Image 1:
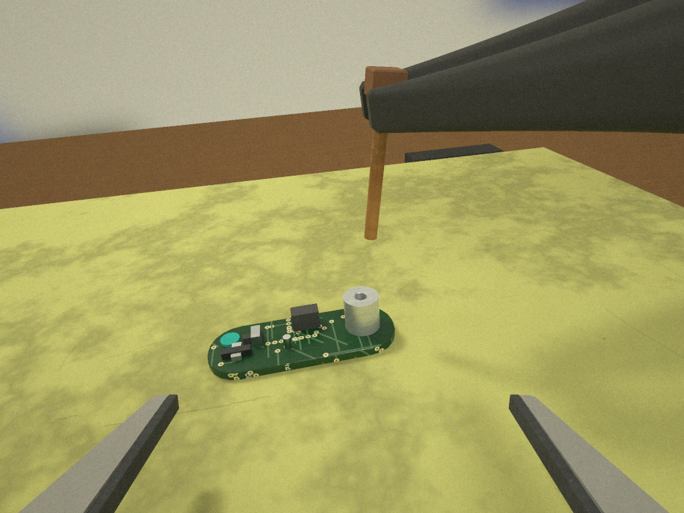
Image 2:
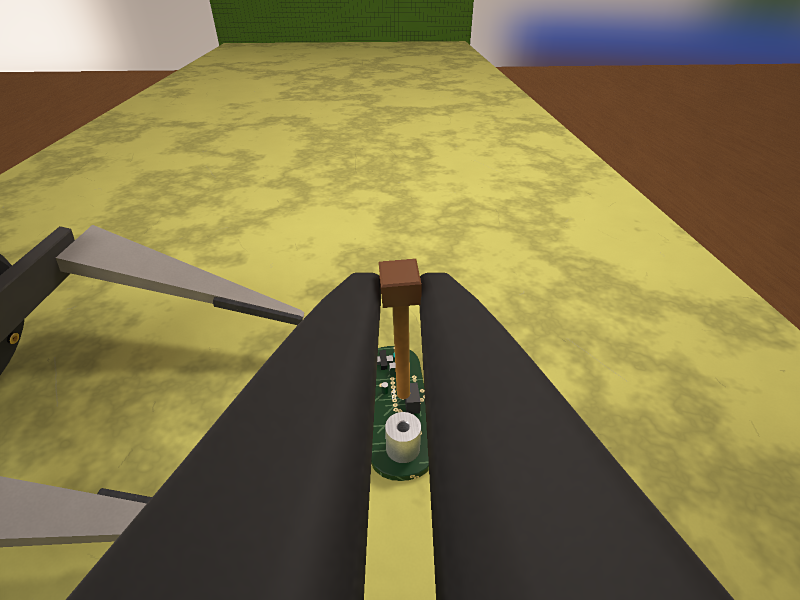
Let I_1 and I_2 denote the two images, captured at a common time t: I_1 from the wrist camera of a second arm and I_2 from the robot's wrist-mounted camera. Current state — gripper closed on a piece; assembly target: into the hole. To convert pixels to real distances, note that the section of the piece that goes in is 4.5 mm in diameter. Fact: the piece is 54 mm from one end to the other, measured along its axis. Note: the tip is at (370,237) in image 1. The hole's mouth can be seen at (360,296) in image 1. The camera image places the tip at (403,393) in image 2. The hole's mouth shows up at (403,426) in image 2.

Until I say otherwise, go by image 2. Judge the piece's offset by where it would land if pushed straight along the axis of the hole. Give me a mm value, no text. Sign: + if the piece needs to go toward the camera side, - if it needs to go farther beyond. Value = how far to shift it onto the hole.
-4.7
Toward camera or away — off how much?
4.7 mm toward the camera.
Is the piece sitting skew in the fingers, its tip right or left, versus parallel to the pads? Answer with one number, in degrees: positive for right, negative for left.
+1
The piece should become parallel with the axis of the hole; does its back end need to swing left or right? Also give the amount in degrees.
right, 1°
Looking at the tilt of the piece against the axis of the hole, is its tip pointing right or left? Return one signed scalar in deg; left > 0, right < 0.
-1
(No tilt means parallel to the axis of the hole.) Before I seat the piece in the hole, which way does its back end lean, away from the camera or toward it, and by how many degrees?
Toward the camera, by 7 degrees.
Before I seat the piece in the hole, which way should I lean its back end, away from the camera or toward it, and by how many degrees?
Away from the camera, by 7 degrees.
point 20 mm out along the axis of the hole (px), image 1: (357,249)
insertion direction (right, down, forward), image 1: [0.07, 0.88, 0.47]
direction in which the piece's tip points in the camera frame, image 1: [-0.05, 0.87, 0.49]
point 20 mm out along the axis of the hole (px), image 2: (403,390)
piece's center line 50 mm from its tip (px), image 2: (399,283)
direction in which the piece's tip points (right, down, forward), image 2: [0.03, 0.71, 0.70]
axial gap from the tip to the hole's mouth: 24.1 mm
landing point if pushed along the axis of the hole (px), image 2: (403,437)
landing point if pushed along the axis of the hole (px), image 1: (373,294)
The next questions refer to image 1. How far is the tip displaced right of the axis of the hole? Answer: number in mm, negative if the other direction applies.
+4.7
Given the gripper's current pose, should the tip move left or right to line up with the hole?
left
